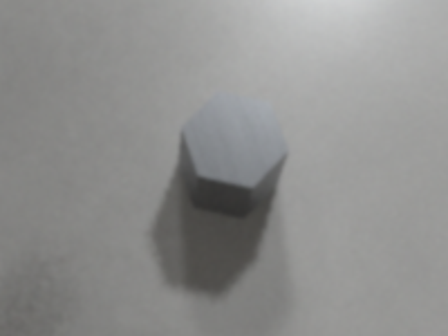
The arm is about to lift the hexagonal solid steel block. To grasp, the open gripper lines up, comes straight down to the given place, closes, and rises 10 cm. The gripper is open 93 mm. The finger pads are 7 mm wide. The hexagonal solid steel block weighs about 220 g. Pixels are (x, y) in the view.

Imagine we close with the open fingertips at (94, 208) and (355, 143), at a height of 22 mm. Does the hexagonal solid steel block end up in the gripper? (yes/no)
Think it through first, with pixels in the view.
Way in: clear.
The fingers overlap it by 10 mm from their tips.
Width at the pads: 31 mm
Once gripped, the pads press on it head-on.
Weight: about 220 g
Center of mass: (231, 156), 9 mm horizontally from the middle of where it's gripped
The pads can hold that.
Answer: yes
